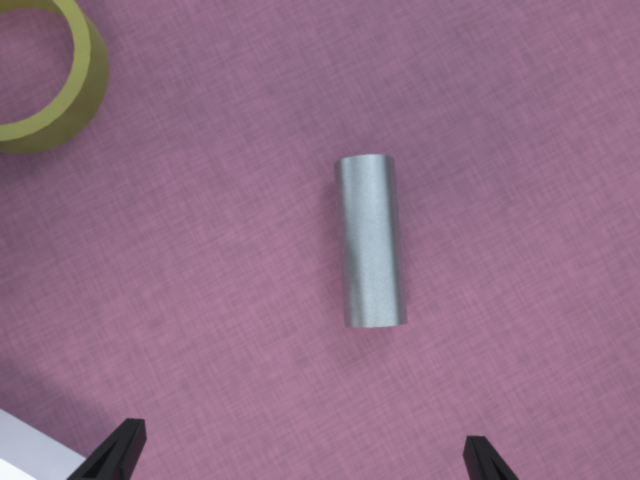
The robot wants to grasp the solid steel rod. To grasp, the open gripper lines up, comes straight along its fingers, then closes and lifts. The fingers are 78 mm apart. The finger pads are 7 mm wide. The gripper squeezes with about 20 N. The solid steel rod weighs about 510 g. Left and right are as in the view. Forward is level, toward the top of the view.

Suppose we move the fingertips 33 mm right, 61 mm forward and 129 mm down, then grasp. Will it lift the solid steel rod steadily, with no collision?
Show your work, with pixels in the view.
Open fingertips: (297, 236) and (450, 244)
Their height above the table: 15 mm
Way in: clear.
The fingers overlap it by 21 mm from their tips.
Width at the pads: 32 mm
Once gripped, the pads press on it about 5° from head-on.
Weight: about 510 g
Center of mass: (369, 242)
The pads can hold that.
Answer: Yes
